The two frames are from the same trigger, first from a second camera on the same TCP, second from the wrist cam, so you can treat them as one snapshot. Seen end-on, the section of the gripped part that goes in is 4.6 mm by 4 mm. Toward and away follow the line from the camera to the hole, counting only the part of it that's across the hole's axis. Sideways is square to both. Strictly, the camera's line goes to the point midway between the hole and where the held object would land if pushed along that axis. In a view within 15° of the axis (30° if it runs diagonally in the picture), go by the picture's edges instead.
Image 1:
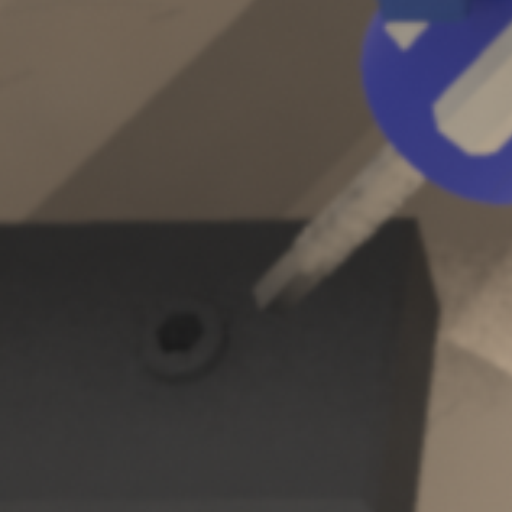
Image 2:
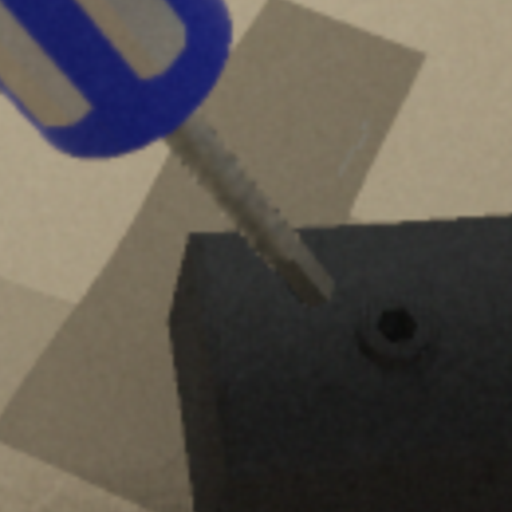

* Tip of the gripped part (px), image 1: [274, 296]
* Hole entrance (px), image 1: [179, 332]
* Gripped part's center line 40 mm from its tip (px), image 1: [459, 107]
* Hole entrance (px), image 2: [397, 325]
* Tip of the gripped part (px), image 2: [316, 292]
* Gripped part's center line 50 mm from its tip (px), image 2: [95, 22]
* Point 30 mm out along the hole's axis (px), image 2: [466, 159]
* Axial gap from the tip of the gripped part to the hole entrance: 7.5 mm
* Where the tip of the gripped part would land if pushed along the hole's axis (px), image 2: [303, 329]
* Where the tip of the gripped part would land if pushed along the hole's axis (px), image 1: [288, 334]
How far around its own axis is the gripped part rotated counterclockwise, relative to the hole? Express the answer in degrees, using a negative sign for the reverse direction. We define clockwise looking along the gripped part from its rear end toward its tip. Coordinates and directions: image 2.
-0.3
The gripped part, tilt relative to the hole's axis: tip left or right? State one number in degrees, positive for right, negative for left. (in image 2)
31.1
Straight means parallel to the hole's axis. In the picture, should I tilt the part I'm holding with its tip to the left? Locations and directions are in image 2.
Yes
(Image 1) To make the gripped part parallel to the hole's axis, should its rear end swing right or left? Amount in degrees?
Left, 27.7°
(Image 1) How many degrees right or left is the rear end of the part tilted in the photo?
27.7° right.
